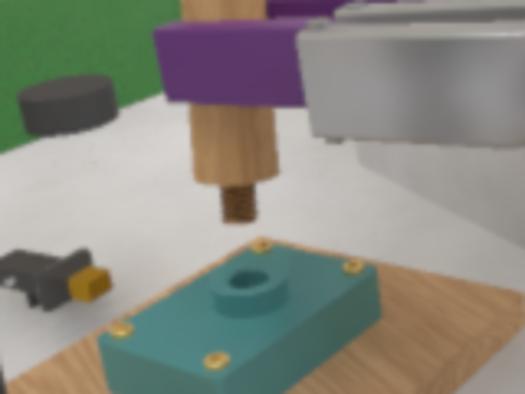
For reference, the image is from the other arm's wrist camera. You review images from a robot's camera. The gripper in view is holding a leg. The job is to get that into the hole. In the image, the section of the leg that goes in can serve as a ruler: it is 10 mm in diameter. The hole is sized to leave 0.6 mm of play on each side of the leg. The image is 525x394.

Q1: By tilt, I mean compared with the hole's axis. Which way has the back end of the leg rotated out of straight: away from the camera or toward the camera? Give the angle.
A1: Away from the camera, 6°
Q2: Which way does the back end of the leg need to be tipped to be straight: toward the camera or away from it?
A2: The back end needs to be tipped toward the camera.
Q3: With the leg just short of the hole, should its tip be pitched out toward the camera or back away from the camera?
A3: Back away from the camera
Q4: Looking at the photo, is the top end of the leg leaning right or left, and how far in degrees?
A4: Right, 5°
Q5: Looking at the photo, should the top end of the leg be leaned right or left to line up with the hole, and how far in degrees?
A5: Left, 5°
